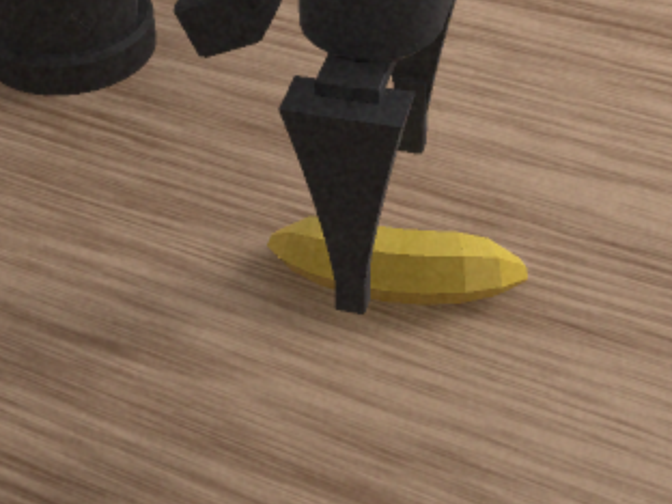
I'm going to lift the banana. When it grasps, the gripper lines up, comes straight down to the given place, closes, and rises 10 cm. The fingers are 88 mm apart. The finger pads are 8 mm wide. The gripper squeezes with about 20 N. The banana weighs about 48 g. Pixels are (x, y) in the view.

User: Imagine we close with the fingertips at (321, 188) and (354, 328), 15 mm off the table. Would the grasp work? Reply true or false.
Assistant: false
